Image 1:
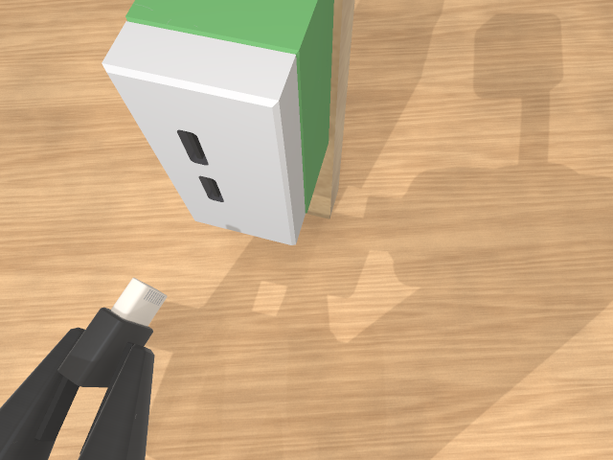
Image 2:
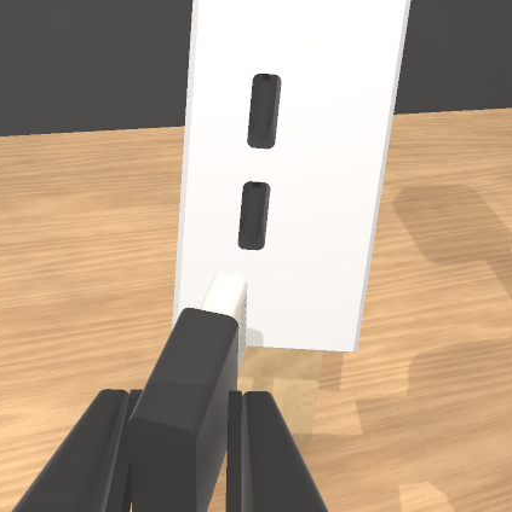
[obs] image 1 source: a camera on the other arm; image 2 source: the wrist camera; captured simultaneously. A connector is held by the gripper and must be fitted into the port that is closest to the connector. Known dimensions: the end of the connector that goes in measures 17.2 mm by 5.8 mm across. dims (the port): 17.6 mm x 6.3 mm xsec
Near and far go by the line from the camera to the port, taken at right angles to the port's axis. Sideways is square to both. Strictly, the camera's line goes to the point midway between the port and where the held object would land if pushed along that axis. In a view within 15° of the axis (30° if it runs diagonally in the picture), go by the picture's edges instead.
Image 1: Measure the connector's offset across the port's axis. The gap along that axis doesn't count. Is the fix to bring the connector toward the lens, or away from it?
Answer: Away from the lens, 1.3 mm.

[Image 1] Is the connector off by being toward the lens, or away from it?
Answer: Toward the lens, 1.3 mm.

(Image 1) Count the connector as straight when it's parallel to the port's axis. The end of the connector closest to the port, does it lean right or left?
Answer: It leans right.

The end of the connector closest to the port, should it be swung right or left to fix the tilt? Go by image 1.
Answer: It should be swung left.

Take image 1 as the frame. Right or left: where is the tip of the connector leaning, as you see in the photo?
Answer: right

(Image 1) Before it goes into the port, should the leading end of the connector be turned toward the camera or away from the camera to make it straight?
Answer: away

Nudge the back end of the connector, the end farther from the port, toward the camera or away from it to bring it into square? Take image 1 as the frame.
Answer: Toward the camera

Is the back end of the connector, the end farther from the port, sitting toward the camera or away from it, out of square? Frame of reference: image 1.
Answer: Away from it

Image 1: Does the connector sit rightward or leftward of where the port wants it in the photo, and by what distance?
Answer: Leftward, 6.0 mm

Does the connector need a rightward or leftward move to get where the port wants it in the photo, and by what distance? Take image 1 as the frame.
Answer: Rightward, 6.0 mm
